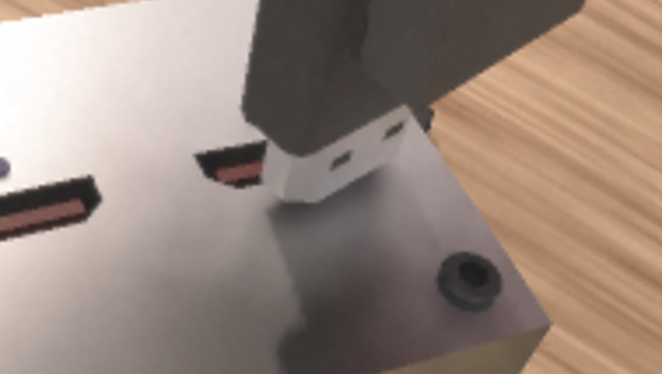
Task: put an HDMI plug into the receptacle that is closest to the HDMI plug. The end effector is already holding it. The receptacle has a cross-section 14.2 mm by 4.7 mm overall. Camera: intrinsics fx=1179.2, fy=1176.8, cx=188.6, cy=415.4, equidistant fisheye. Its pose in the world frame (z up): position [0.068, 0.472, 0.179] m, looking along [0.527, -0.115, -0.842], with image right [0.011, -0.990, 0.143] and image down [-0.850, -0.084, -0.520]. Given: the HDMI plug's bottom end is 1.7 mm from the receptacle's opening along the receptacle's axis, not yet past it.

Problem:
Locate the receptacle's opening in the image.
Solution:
(279, 158)
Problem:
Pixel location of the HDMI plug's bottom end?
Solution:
(339, 163)
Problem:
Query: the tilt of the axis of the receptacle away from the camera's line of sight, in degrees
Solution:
46 deg
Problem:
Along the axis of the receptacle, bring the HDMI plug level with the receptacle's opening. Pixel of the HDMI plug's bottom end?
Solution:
(334, 176)
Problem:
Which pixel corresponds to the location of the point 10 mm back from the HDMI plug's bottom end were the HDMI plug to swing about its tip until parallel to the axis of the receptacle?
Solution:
(369, 77)
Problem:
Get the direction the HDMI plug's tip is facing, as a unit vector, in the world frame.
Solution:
[0.02, -0.06, -1.00]
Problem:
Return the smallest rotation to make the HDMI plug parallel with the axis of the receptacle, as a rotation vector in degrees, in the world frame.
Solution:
[3, 1, 0]
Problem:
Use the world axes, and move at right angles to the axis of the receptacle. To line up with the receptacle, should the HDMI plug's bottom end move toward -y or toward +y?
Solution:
+y
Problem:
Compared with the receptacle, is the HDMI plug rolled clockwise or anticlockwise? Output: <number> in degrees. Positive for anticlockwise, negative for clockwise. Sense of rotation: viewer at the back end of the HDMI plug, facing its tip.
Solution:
+17
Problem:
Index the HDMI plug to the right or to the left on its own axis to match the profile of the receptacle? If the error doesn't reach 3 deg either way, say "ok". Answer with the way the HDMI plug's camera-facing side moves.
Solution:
Left
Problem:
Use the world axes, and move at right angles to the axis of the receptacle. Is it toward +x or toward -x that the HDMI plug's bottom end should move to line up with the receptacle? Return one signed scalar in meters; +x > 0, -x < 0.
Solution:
+0.0014
